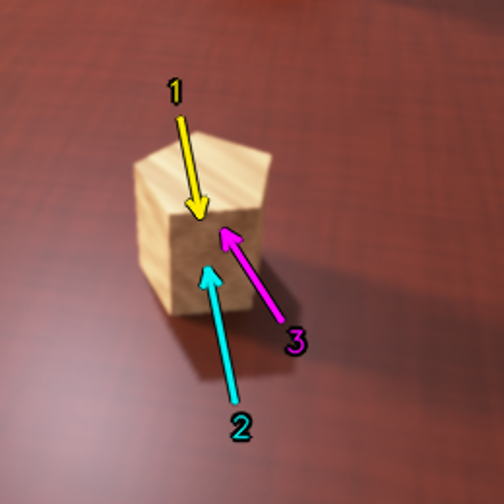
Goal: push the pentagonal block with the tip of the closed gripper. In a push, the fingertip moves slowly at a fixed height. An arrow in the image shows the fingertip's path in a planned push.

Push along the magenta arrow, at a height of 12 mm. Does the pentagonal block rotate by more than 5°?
Yes

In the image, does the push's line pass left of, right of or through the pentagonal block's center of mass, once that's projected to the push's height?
Right of it

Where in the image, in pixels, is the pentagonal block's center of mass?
(204, 226)

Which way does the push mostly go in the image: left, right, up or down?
up
